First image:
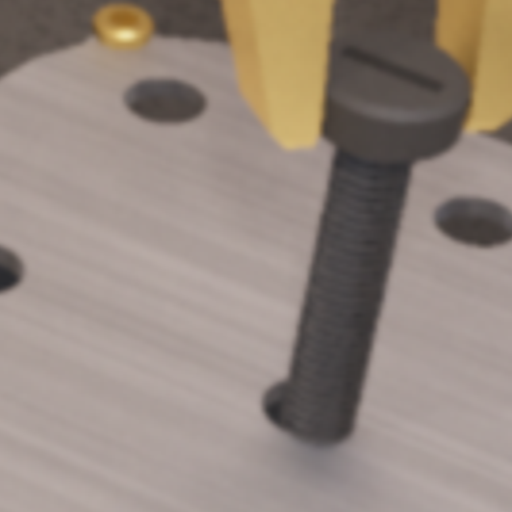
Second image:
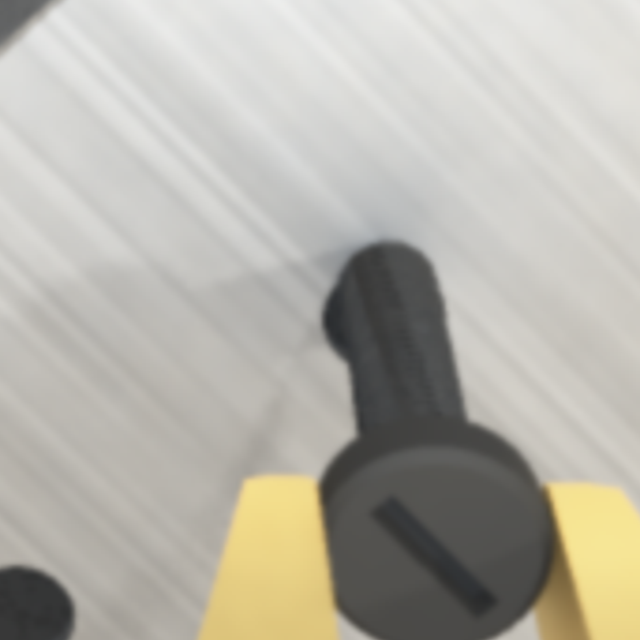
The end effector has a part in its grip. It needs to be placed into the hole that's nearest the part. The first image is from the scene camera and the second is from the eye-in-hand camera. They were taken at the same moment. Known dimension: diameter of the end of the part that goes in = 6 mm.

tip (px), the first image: [316, 423]
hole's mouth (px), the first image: [307, 407]
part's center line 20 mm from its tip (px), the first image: [361, 214]
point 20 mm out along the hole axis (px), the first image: [340, 199]
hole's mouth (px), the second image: [384, 318]
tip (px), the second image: [387, 284]
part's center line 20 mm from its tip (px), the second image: [414, 438]
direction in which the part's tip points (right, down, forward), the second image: [0.13, -0.35, 0.93]
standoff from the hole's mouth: 0.3 mm
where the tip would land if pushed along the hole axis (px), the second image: [387, 282]
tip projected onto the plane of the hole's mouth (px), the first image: [316, 425]
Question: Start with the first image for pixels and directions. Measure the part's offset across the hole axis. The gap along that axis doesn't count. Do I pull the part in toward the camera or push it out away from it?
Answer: Push it out away from the camera, 2.1 mm.
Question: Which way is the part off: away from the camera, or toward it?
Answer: toward
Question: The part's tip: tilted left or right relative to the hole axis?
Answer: left
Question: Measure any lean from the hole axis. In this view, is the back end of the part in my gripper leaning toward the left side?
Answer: No
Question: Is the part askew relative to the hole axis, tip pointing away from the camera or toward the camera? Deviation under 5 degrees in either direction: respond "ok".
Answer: ok
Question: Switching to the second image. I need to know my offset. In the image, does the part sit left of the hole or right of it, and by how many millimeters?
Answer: Right of it, 0.7 mm
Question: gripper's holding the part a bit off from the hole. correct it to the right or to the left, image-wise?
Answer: to the left
